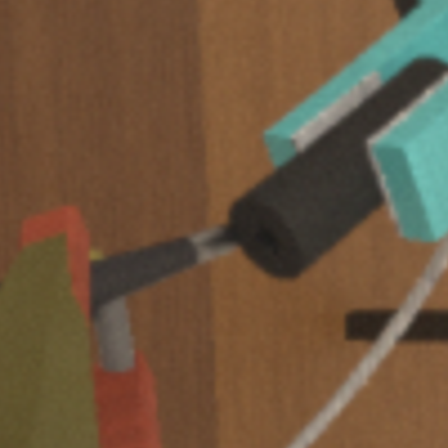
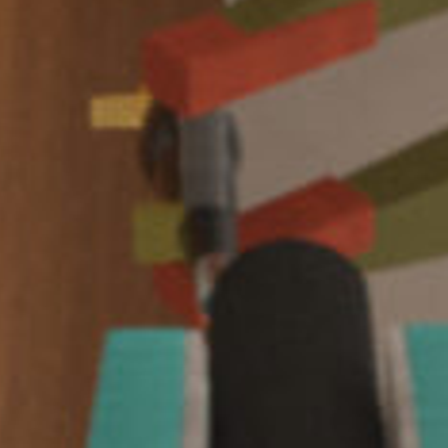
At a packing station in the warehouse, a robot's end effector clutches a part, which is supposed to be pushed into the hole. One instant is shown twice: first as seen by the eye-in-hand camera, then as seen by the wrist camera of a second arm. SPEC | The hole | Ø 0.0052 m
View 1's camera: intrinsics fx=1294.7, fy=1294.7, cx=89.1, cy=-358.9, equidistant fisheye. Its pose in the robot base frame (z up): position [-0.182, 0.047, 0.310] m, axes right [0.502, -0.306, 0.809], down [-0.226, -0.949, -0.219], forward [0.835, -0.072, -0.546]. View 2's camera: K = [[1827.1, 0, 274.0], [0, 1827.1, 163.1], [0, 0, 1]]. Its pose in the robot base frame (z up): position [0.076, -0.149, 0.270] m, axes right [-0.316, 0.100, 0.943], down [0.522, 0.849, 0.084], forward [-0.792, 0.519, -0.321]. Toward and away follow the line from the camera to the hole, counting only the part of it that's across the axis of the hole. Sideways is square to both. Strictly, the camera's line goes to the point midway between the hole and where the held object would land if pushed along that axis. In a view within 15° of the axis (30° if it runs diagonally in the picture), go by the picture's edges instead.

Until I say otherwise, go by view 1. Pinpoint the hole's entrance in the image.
[265, 240]

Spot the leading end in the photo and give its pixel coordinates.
[233, 235]

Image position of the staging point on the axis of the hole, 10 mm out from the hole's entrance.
[216, 278]

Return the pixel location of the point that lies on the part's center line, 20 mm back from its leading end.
[116, 276]

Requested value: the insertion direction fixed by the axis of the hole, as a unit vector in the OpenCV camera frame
[0.74, -0.29, 0.60]

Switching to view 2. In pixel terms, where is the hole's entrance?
[289, 304]

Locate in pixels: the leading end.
[222, 304]

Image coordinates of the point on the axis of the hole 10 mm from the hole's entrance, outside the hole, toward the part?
[286, 243]

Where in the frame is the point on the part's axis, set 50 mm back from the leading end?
[190, 151]

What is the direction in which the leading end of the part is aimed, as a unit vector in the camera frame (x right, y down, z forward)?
[0.10, 0.28, -0.95]

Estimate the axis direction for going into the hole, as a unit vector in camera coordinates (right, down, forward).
[0.02, 0.52, -0.85]

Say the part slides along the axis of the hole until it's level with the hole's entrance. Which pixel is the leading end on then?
[222, 309]

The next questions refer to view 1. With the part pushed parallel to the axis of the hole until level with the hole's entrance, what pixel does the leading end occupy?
[236, 232]

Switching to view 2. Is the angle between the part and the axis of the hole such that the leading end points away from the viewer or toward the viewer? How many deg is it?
Toward, 15°

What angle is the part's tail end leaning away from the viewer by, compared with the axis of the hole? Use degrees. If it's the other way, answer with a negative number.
15

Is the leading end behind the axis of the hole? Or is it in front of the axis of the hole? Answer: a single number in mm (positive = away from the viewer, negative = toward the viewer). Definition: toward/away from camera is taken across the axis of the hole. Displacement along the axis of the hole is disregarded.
0.3

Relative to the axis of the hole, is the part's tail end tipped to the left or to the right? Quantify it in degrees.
Left, 5°

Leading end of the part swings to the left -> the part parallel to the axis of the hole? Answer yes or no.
Yes
